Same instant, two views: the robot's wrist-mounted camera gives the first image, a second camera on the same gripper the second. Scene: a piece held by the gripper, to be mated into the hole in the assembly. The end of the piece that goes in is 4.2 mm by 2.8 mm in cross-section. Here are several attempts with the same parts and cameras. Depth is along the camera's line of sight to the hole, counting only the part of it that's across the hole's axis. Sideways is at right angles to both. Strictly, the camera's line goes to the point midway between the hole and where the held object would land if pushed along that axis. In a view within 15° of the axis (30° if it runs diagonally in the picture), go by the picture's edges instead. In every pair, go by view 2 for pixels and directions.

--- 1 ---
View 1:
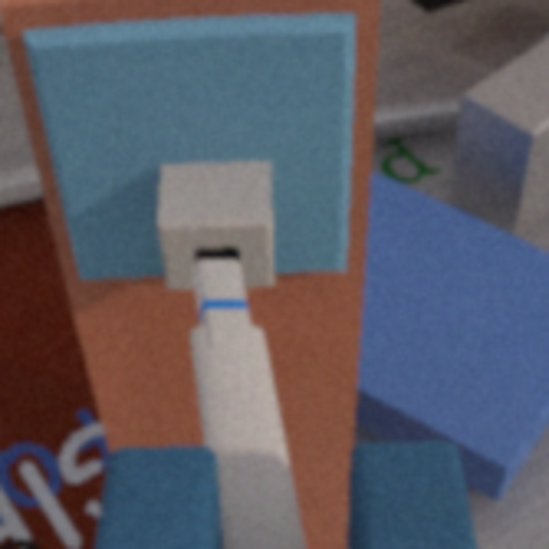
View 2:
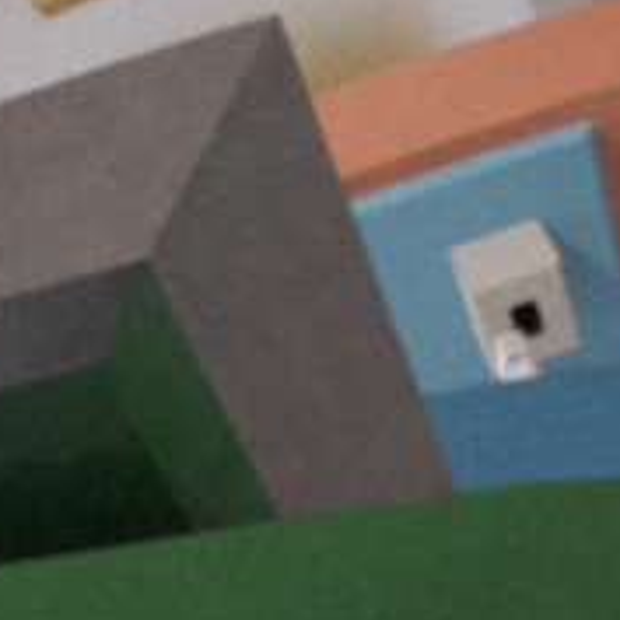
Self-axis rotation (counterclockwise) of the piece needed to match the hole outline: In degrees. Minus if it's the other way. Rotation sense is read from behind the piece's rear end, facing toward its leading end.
+12.0

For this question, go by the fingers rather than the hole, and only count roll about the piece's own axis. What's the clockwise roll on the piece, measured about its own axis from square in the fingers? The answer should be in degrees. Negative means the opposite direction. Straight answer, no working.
+12.0

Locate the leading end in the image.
[510, 351]

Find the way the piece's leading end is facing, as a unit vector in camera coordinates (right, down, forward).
[-0.22, -0.54, 0.81]

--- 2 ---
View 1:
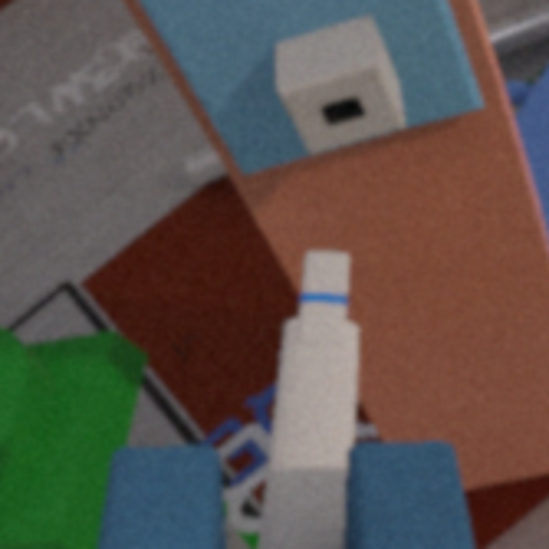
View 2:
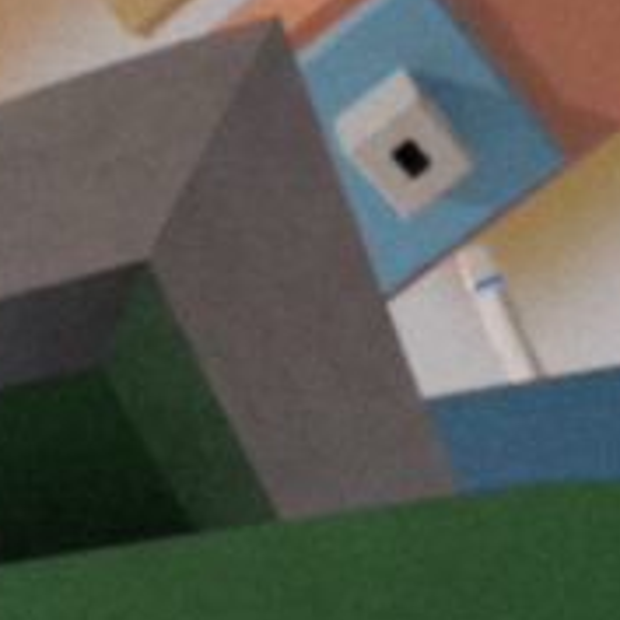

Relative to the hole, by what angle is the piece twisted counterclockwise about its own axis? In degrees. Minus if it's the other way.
-20.5

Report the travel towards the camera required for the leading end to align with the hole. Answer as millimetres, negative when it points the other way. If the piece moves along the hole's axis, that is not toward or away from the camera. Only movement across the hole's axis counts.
+2.8

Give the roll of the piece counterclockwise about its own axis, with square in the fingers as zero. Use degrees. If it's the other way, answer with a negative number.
0.0

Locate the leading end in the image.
[475, 264]

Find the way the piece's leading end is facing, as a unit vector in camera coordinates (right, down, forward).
[-0.29, -0.70, 0.65]

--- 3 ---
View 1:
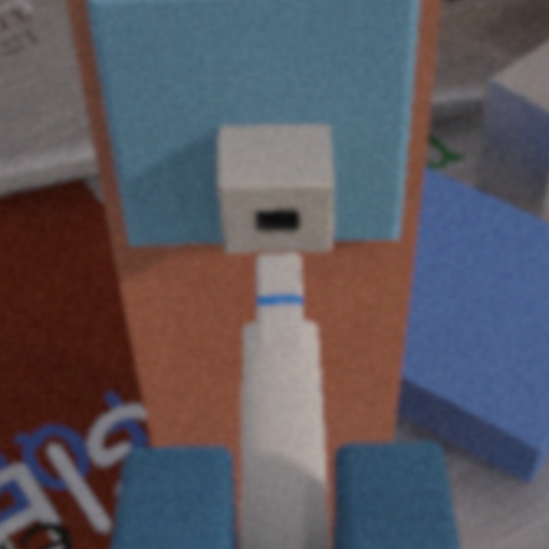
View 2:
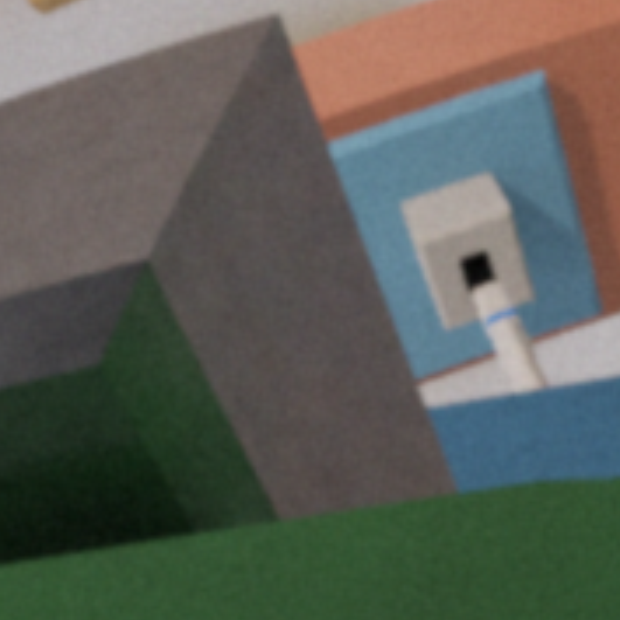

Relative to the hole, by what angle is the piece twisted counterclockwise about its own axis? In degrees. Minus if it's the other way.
0.0

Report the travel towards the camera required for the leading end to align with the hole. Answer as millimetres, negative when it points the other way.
0.0

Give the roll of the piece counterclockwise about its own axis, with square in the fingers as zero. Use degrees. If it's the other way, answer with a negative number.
0.0

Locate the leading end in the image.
[491, 301]

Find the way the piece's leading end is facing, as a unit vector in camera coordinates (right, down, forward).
[-0.26, -0.64, 0.72]

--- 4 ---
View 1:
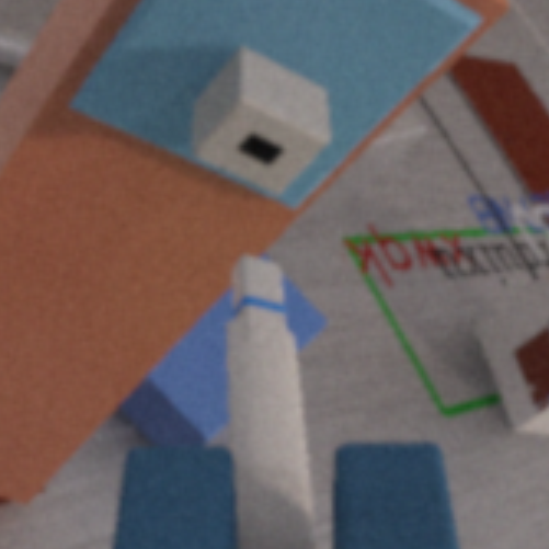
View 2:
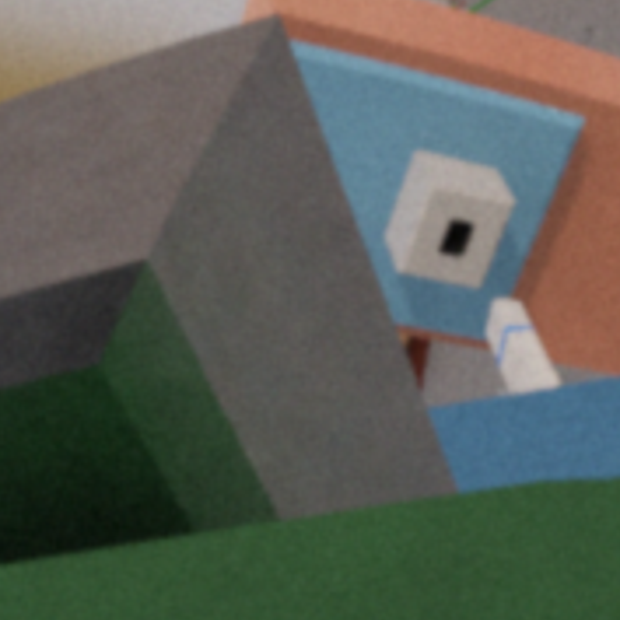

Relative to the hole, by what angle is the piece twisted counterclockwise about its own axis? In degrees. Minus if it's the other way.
+9.5

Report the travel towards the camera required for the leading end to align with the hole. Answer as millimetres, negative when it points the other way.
+0.8

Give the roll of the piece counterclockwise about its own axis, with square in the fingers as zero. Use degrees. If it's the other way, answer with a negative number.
-25.9

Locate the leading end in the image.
[503, 318]

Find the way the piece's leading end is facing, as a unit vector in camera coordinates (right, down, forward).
[-0.23, -0.61, 0.76]

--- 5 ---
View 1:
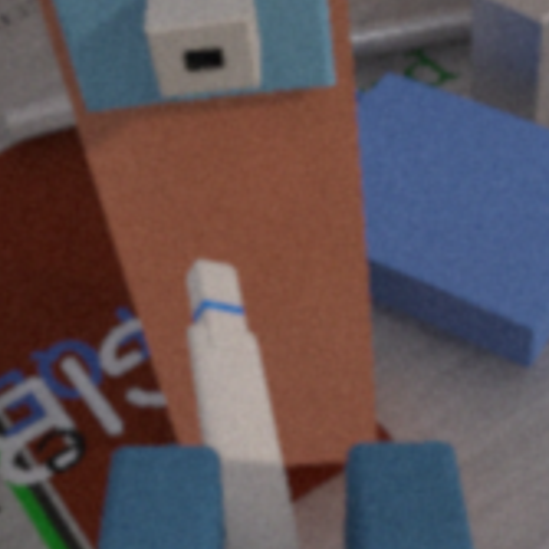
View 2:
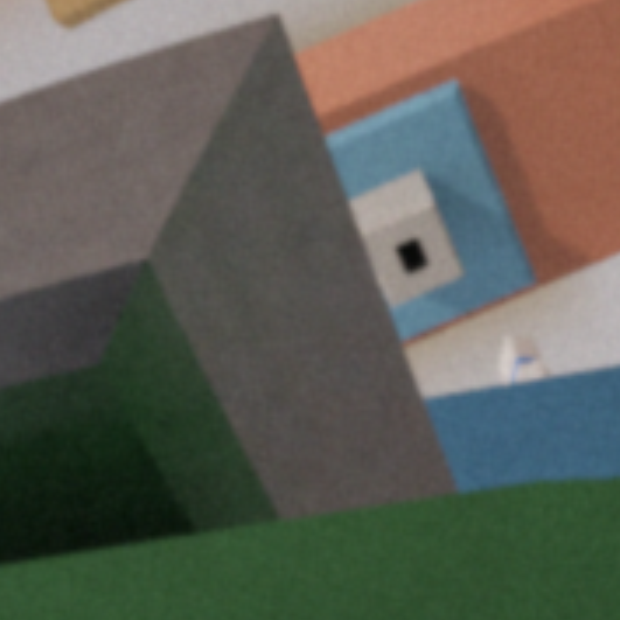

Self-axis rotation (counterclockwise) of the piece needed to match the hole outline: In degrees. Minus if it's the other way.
+31.3

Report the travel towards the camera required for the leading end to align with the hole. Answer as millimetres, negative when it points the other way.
-0.4

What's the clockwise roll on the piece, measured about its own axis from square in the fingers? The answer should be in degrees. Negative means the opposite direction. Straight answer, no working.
+26.3

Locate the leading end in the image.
[515, 354]

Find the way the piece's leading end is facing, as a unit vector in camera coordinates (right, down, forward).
[-0.20, -0.54, 0.82]

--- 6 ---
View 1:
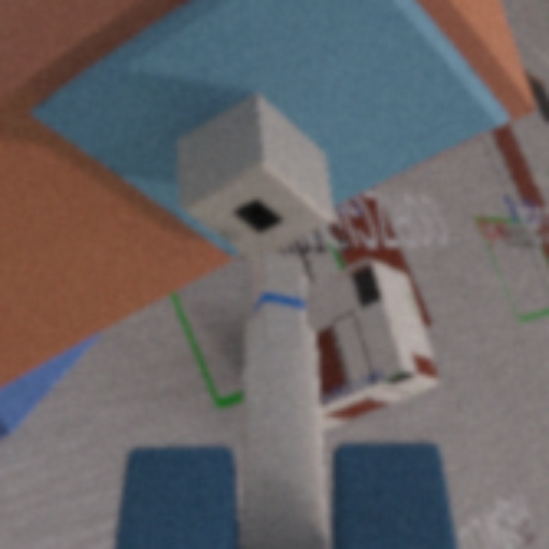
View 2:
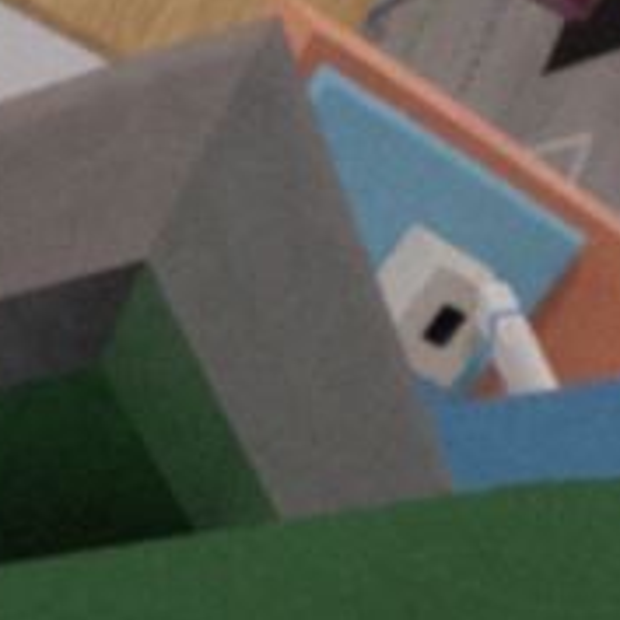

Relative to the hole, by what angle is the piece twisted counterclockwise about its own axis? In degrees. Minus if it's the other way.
+35.1

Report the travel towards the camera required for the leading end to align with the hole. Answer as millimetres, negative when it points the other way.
-0.5

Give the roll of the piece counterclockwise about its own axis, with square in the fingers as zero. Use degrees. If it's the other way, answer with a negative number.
-19.4

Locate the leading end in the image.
[491, 301]

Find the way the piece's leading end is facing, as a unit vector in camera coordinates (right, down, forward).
[-0.26, -0.64, 0.72]
